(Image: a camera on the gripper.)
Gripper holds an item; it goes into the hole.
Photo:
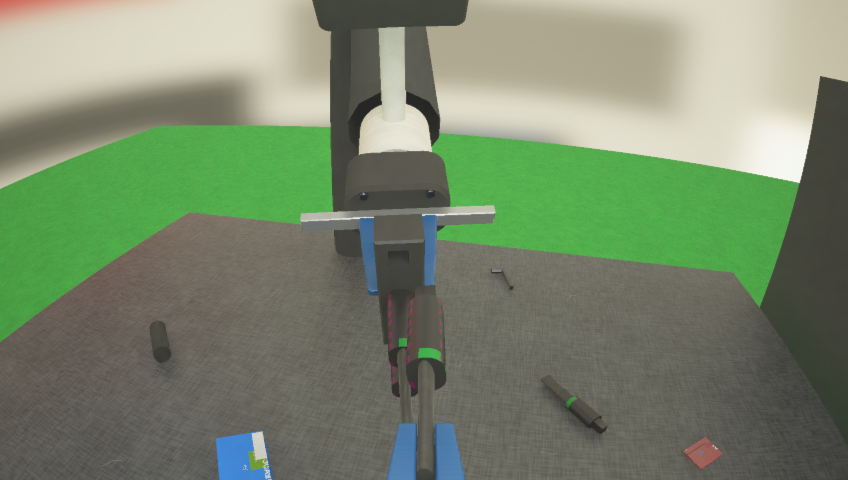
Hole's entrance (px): [398, 258]
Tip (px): [426, 293]
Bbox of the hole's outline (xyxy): [387, 250, 409, 266]
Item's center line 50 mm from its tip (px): [426, 394]
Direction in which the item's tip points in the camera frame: [0.00, -0.51, 0.86]
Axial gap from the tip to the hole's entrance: 20.5 mm
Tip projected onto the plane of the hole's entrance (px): [422, 256]

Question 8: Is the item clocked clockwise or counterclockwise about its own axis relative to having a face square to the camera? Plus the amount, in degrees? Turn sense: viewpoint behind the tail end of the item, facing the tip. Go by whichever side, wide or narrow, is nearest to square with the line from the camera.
Counterclockwise, 7°

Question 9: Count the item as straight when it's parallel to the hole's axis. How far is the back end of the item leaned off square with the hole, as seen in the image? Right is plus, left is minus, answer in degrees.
-4°

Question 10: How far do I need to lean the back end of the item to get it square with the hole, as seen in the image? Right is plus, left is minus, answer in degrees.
4°

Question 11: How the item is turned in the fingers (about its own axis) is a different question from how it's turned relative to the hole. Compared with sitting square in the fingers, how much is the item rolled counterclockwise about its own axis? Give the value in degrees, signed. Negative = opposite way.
7

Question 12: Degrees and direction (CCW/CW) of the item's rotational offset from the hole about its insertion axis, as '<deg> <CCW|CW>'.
7 CCW

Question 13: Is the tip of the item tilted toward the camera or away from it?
away

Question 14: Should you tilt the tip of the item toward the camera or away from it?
toward
